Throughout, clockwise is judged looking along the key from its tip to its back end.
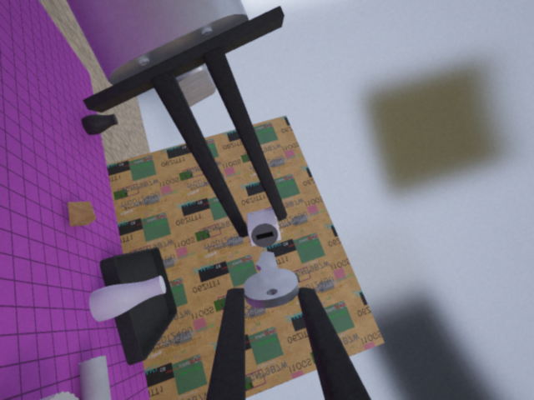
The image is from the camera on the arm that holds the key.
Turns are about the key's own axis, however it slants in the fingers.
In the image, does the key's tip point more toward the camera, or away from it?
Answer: away

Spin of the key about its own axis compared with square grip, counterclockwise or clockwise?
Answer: clockwise
